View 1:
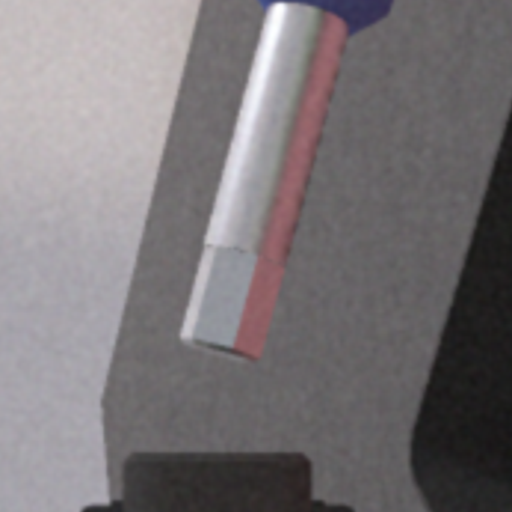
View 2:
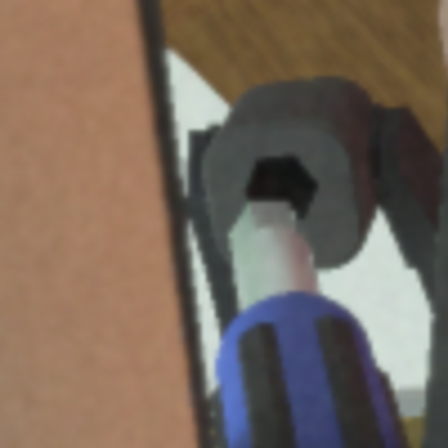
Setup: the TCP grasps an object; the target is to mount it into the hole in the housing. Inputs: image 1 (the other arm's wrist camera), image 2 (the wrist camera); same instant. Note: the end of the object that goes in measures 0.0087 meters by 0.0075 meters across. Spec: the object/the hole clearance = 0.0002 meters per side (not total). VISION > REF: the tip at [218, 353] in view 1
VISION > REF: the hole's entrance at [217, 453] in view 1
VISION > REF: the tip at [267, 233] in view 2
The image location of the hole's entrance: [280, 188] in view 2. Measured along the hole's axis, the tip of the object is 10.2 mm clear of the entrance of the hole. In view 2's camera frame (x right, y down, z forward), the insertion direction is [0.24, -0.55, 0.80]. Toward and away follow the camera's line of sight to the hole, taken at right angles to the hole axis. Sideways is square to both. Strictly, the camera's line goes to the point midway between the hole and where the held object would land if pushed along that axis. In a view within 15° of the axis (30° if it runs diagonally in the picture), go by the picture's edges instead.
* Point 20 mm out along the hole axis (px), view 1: [217, 258]
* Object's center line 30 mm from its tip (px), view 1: [296, 67]
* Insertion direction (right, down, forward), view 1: [0.00, 1.00, -0.01]
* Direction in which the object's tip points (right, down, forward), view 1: [-0.26, 0.96, -0.01]
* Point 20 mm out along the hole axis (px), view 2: [246, 255]
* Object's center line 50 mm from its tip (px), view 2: [304, 417]
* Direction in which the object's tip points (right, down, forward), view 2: [-0.02, -0.52, 0.85]
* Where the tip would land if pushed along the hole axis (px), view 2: [283, 199]
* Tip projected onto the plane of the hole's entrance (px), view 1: [218, 453]
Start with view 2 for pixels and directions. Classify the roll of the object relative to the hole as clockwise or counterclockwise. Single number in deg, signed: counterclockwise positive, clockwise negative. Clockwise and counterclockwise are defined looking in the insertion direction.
-12.3
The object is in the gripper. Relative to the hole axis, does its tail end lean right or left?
Right
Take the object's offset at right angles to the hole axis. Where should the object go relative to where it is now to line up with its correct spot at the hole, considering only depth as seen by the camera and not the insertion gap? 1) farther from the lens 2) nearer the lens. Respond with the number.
2
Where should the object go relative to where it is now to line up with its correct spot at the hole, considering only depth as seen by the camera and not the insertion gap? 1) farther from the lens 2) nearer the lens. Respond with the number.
2
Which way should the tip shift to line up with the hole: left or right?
Left
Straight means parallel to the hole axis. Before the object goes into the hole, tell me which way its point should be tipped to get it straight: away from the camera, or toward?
Toward
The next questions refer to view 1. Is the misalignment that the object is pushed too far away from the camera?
No
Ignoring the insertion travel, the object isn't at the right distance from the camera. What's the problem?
It's too close to the camera.
